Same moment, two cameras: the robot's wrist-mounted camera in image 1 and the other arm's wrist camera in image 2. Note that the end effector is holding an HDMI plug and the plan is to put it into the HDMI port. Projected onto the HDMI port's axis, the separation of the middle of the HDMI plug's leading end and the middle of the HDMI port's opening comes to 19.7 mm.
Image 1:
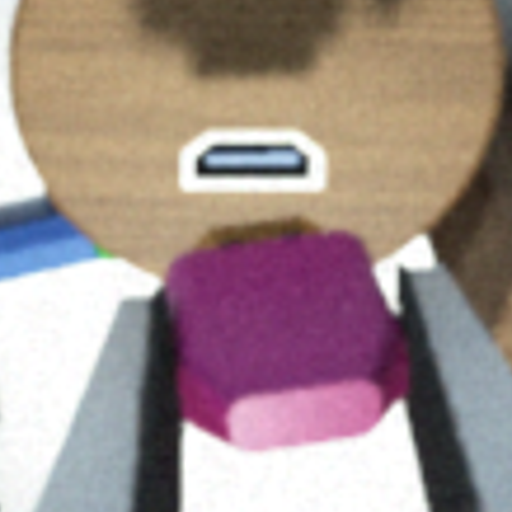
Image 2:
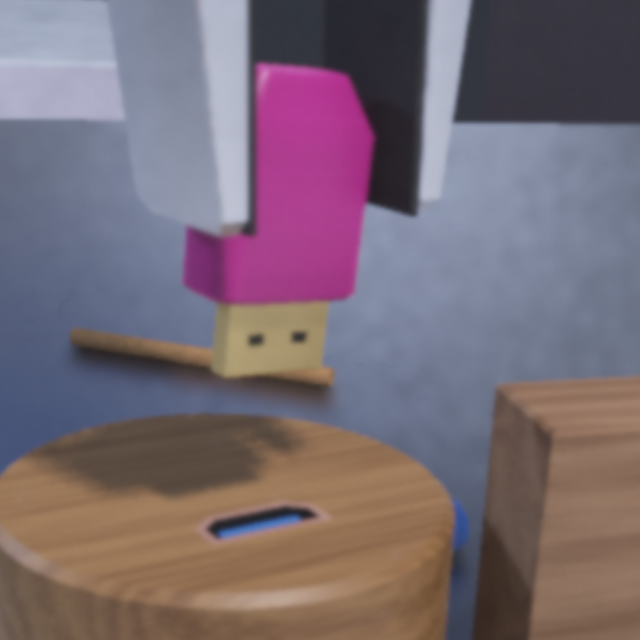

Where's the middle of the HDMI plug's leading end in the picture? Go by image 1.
(257, 239)
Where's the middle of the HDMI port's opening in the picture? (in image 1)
(252, 161)
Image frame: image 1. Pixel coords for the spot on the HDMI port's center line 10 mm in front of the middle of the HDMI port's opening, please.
(254, 197)
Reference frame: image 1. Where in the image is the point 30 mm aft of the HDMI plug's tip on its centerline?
(300, 398)
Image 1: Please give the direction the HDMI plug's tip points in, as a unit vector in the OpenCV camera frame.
[-0.13, -0.27, 0.95]
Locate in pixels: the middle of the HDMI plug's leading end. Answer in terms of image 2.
(262, 368)
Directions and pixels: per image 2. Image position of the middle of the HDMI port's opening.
(260, 520)
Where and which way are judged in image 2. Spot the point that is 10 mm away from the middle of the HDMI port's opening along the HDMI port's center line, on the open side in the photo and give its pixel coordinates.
(260, 445)
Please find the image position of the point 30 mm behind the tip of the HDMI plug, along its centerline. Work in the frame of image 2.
(288, 100)
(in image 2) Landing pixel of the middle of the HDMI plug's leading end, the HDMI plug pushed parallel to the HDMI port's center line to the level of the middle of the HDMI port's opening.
(260, 521)
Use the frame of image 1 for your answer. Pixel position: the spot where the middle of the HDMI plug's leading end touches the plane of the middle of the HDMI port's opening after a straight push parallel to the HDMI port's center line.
(252, 163)
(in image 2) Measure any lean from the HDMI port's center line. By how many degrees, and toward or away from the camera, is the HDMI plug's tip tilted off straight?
3 degrees, toward the camera.
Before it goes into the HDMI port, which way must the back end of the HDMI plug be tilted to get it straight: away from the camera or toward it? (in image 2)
The back end must be tilted 3° toward the camera.
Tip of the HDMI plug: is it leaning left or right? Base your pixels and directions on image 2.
Left.
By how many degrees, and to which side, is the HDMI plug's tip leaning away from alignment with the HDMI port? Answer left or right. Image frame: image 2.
4 degrees, left
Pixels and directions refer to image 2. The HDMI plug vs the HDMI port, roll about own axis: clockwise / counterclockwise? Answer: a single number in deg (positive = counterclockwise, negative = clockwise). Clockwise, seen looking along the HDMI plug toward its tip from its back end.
6
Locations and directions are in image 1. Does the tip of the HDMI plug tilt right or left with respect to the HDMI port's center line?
left
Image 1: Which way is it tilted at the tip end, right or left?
left
